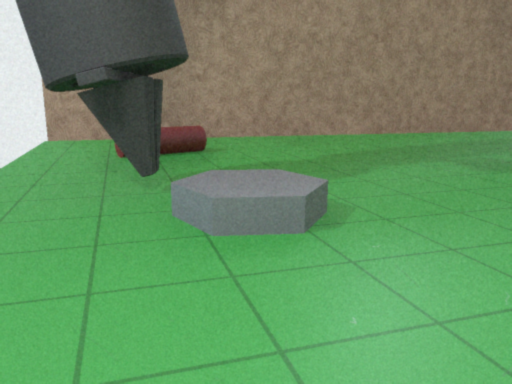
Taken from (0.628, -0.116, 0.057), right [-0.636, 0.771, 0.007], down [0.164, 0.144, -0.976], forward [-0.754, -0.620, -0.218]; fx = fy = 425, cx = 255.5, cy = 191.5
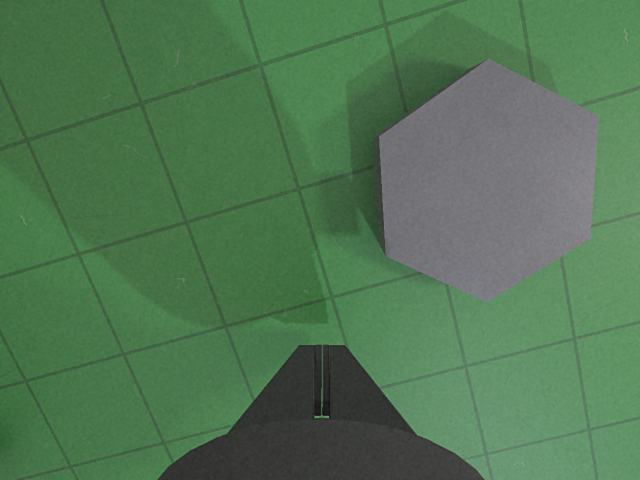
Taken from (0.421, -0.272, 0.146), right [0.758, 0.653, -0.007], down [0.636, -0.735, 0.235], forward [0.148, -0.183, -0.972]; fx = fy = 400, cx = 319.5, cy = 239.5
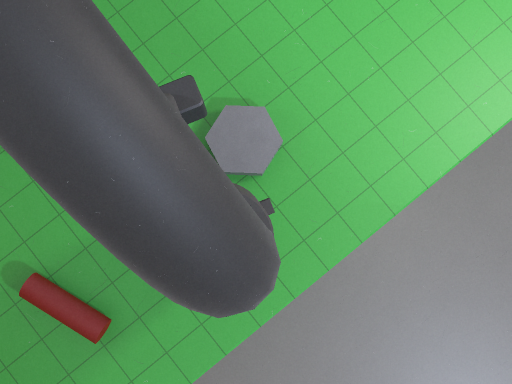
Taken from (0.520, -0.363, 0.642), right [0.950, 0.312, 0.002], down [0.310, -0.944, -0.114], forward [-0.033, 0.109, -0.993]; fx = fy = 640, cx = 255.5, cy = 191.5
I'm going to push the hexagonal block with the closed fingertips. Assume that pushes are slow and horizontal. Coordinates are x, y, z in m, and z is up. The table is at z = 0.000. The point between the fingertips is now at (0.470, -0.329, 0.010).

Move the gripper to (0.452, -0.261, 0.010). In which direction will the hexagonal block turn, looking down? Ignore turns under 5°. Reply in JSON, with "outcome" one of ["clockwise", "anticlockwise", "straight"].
{"outcome": "clockwise"}

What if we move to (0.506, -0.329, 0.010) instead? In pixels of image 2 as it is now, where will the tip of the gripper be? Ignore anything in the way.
(392, 406)
